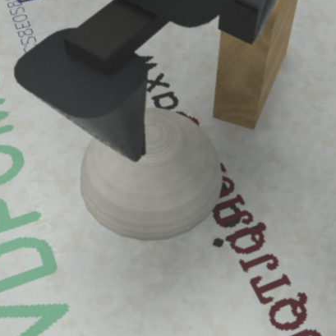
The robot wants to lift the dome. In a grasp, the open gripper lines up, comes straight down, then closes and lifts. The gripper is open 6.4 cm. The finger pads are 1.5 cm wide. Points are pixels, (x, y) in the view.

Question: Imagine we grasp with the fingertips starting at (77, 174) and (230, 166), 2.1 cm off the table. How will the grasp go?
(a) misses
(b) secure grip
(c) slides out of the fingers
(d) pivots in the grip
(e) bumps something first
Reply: c
